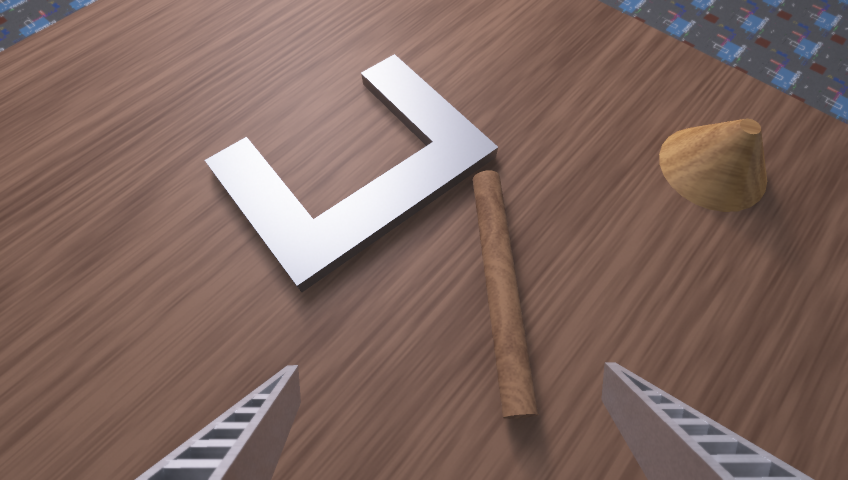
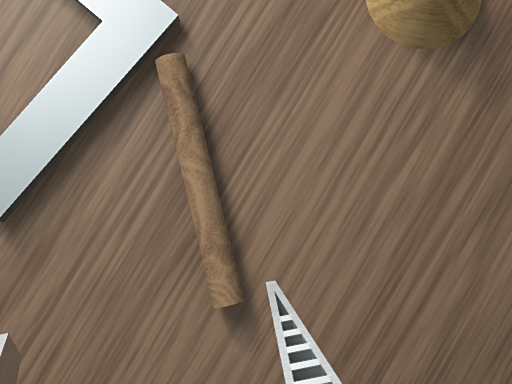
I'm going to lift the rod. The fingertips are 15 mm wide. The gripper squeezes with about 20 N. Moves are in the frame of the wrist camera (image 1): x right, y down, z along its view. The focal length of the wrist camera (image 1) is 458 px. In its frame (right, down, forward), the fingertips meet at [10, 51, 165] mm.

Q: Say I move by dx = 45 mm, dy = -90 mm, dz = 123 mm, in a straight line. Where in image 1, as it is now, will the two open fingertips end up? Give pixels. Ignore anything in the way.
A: [425, 178] and [599, 177]

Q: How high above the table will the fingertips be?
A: -6 mm

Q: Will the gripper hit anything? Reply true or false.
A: true

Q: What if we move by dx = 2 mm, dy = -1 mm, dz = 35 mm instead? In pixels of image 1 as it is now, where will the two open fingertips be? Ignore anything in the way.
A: [326, 356] and [577, 354]

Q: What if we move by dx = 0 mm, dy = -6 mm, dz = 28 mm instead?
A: [317, 349] and [577, 347]

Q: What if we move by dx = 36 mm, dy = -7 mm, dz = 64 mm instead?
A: [406, 329] and [625, 327]

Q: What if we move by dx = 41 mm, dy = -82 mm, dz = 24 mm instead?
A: [414, 166] and [678, 165]

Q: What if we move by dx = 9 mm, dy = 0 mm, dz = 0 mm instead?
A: [325, 384] and [628, 381]

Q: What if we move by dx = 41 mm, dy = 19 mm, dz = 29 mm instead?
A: [414, 406] and [672, 404]

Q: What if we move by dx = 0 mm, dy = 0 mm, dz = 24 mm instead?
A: [315, 365] and [580, 363]

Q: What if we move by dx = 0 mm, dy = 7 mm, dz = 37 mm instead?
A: [322, 374] and [570, 372]
